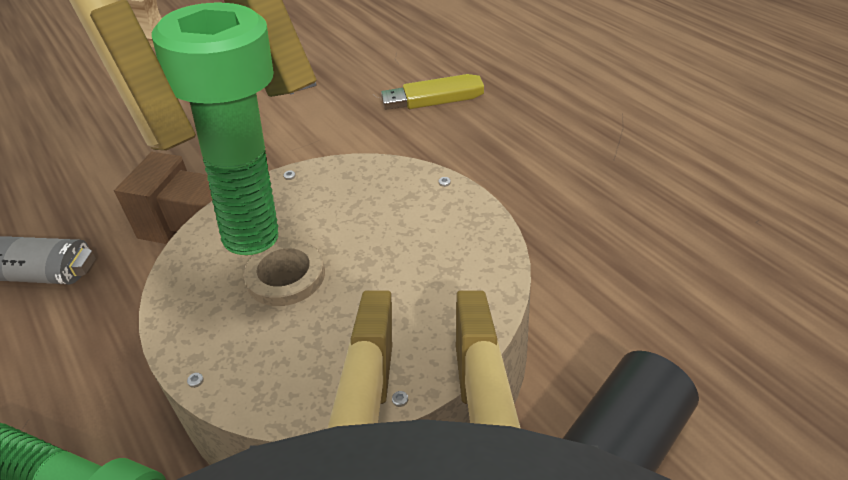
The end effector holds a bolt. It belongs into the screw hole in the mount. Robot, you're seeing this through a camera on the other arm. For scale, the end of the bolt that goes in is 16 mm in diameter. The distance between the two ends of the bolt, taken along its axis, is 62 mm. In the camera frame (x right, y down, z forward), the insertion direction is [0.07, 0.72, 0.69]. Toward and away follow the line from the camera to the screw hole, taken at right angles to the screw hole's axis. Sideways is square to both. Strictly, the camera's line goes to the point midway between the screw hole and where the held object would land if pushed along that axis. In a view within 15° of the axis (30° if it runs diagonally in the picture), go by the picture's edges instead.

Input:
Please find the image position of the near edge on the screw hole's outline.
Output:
(289, 284)

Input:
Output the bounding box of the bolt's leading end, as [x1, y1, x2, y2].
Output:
[224, 221, 277, 255]

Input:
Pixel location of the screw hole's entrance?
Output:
(283, 266)

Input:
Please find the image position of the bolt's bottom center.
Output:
(250, 237)

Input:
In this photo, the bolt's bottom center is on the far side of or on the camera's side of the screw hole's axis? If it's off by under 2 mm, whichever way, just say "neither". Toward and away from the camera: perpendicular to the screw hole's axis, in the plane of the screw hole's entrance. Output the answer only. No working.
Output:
camera's side

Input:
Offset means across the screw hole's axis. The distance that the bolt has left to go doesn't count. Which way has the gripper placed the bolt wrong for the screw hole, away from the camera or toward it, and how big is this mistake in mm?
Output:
Toward the camera, 13.4 mm.

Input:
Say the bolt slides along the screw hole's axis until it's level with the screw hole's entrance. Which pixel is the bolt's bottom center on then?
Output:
(272, 302)

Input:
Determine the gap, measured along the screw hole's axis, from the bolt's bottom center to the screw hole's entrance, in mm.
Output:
27.0 mm

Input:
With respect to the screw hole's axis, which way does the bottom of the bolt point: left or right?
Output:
left

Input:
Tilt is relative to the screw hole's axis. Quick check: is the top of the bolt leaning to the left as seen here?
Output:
No.

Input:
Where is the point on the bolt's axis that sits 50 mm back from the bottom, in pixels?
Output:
(218, 73)

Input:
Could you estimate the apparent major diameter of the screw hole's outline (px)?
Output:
54 px

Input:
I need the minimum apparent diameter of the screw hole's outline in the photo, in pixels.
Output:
36 px

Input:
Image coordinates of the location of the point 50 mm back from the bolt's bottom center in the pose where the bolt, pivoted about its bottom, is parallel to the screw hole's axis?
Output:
(197, 79)
